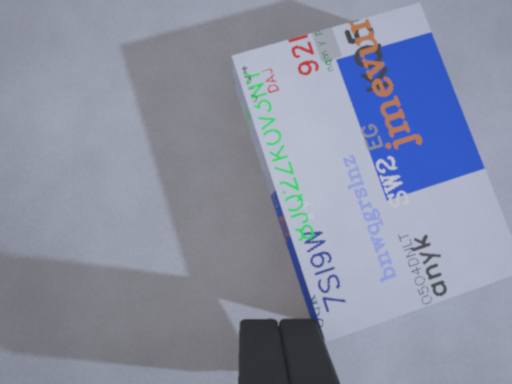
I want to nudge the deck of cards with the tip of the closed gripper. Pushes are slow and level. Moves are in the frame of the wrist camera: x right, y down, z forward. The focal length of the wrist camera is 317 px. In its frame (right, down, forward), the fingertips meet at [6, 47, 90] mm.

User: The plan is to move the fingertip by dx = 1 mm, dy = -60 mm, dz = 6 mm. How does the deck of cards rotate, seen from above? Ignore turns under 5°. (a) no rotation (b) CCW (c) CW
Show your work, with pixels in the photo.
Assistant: The push goes from [277, 357] to [277, 146].
In the photo, it goes mostly up.
The center of mass is at [364, 166].
The push's line passes left of the center of mass.
Pushing up, left of the center of mass, turns it clockwise.
Answer: c
